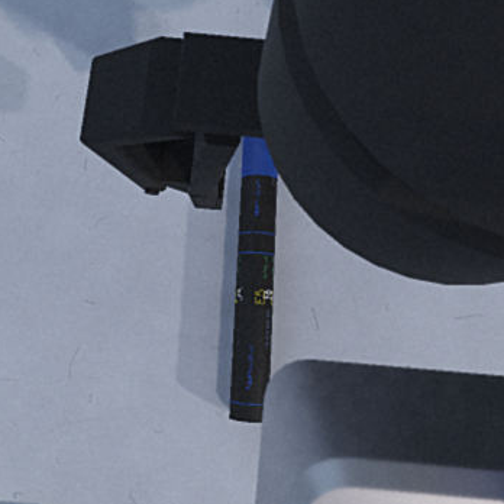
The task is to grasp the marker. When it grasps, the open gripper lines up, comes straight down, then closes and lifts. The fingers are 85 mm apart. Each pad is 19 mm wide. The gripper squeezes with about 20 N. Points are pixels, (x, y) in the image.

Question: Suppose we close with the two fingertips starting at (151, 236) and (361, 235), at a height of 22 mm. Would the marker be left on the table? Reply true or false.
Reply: true
